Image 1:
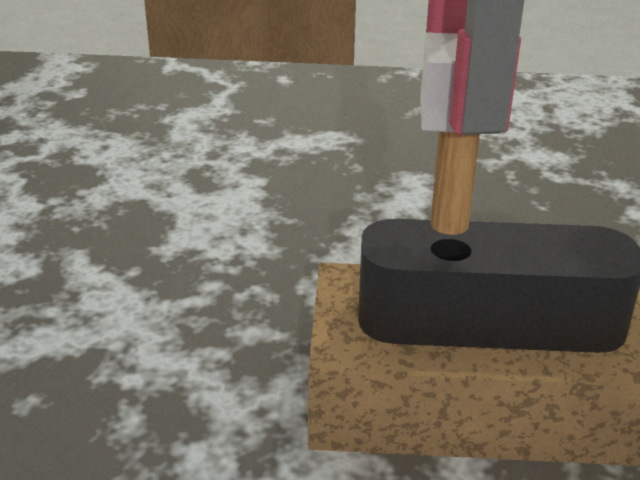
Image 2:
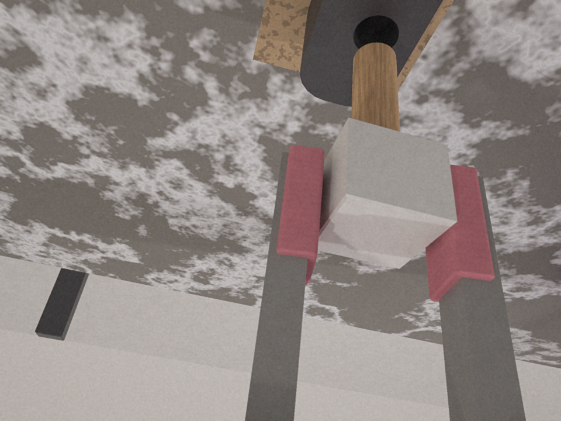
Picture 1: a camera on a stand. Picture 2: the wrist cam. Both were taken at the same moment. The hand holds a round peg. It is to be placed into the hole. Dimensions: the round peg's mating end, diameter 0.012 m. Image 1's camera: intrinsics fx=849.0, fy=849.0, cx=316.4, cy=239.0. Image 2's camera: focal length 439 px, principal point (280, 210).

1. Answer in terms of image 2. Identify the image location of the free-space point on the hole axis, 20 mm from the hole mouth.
(376, 81)
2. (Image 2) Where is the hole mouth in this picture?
(375, 35)
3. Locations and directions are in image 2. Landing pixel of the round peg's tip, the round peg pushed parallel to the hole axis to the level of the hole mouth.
(374, 39)
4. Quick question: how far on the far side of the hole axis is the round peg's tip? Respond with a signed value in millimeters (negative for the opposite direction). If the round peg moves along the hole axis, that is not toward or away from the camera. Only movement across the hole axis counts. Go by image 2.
1.3
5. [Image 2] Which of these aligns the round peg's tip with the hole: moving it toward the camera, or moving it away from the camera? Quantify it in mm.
toward, 1.3 mm
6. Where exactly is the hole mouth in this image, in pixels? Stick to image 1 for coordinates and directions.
(451, 249)
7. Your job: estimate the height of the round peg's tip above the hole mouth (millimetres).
9.6 mm
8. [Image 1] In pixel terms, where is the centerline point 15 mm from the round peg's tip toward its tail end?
(453, 182)
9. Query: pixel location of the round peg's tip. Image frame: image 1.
(449, 224)
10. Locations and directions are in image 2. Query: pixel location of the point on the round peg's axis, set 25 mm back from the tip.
(375, 124)
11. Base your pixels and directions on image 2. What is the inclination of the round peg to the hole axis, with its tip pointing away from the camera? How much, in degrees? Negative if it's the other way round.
0.0
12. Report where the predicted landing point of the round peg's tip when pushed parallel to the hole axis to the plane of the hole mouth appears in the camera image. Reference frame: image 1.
(446, 249)
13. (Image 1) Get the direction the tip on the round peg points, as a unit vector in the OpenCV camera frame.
[-0.01, 0.84, 0.54]
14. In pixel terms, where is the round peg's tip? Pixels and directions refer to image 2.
(374, 60)
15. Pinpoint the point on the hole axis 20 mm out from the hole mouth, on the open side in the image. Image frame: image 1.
(457, 195)
